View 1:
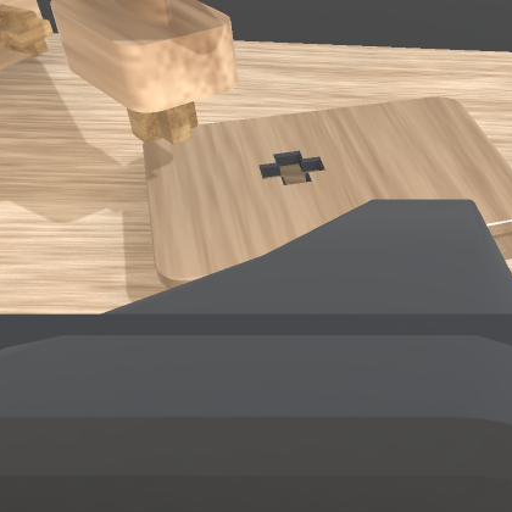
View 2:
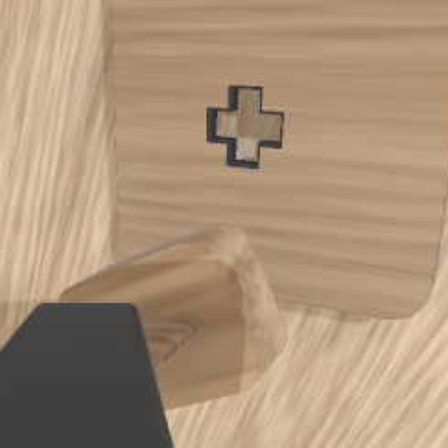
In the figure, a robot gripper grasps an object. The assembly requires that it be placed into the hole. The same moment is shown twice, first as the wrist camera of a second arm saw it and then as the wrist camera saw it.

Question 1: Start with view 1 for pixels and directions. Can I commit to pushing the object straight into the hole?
Not yet. Swing the object's back end 2° left, pivoting on its tip. Turn it 28° clockwise, as seen from its back end. Shift the object 30.4 mm right and 3.5 mm away from the camera. Then guide it straight in.
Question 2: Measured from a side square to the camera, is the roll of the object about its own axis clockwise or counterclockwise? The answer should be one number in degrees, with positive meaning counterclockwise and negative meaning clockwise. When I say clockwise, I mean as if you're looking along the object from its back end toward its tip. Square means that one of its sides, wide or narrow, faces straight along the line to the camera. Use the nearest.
26
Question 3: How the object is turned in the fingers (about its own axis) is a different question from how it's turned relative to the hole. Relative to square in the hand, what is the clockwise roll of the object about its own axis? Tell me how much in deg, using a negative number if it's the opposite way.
-29
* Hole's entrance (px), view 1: (292, 167)
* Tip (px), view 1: (166, 131)
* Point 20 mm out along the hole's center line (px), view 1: (283, 103)
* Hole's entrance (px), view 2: (243, 127)
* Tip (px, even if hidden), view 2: (219, 285)
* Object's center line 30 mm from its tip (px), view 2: (152, 337)
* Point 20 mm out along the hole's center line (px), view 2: (205, 145)
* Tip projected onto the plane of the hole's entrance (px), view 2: (248, 260)
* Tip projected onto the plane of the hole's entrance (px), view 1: (181, 188)
